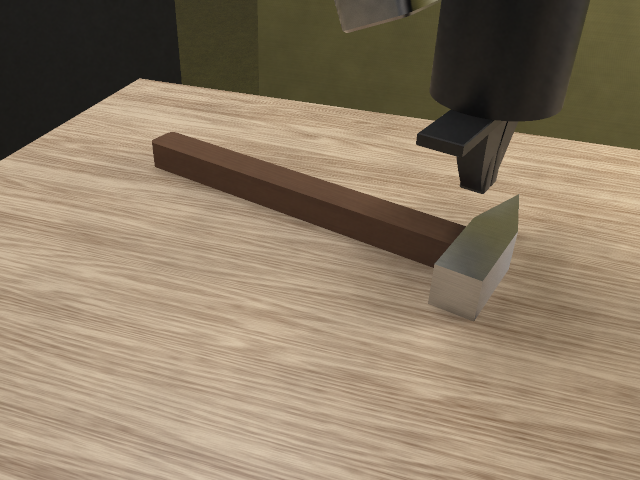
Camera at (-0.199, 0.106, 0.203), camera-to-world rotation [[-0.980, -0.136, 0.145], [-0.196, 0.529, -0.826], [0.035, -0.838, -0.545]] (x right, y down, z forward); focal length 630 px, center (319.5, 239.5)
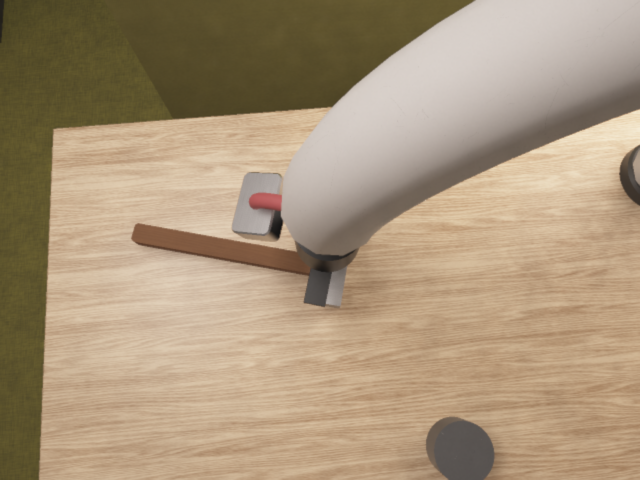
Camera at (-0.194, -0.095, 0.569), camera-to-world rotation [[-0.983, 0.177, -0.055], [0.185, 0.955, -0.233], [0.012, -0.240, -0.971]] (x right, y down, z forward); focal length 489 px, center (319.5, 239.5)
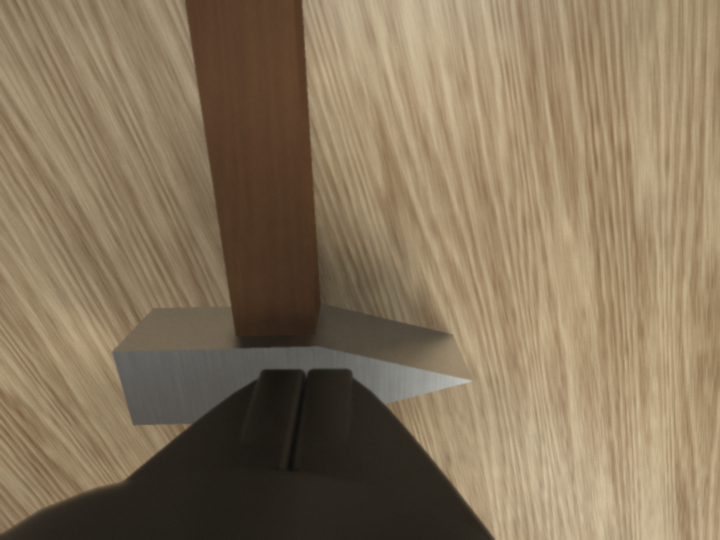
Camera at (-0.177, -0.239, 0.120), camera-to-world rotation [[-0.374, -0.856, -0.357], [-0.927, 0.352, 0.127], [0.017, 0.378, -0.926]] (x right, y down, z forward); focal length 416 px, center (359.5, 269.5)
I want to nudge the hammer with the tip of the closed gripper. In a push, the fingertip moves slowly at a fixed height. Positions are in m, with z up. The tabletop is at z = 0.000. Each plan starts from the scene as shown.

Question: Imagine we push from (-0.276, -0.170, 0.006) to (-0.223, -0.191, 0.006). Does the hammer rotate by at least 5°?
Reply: No

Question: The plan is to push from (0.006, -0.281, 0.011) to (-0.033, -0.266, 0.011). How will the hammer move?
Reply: It slides along with almost no turn.

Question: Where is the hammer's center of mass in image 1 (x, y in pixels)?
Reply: (453, 246)

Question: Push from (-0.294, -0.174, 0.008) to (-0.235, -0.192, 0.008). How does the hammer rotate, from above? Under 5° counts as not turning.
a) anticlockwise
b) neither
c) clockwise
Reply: b

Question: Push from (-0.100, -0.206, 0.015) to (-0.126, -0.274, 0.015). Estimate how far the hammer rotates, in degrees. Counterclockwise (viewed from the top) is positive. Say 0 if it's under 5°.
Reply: -26

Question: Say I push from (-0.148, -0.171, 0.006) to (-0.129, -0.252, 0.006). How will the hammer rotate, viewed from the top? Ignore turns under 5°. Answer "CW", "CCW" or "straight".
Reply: CW

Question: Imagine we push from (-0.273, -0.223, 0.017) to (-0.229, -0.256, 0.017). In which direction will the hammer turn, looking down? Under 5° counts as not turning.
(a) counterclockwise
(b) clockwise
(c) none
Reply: a

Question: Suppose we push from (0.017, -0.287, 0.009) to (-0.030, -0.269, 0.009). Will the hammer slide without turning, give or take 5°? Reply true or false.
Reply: true

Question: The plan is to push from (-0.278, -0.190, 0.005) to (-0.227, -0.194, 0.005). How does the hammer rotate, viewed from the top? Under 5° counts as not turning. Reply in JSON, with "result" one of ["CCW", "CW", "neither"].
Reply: {"result": "neither"}

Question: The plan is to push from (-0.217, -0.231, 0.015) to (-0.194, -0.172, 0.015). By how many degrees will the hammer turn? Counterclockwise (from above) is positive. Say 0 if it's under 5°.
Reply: 51
